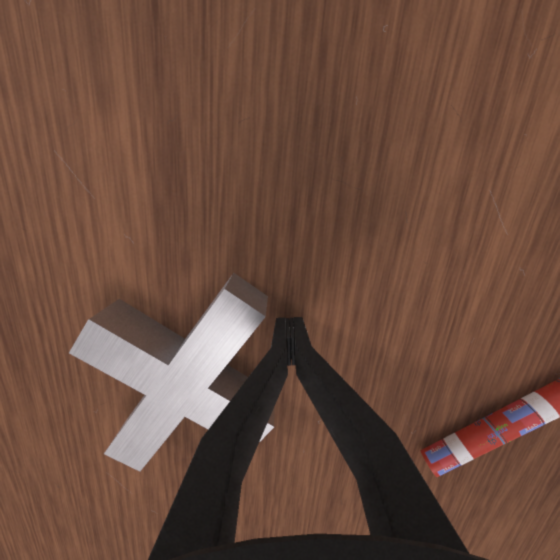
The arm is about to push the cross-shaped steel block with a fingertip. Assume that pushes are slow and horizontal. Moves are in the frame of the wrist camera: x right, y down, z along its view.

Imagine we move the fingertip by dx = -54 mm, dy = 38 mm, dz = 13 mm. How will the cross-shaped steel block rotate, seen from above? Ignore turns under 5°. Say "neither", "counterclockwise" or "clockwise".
clockwise

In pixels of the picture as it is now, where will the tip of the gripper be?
(200, 389)

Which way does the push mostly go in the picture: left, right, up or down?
left

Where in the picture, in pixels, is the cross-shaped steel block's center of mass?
(185, 375)

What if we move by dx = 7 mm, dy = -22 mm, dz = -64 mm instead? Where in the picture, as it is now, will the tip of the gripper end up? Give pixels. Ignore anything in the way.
(319, 298)

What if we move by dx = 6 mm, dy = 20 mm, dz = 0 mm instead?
(300, 366)

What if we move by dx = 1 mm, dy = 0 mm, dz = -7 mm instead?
(291, 332)

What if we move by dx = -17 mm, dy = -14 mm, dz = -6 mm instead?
(257, 306)
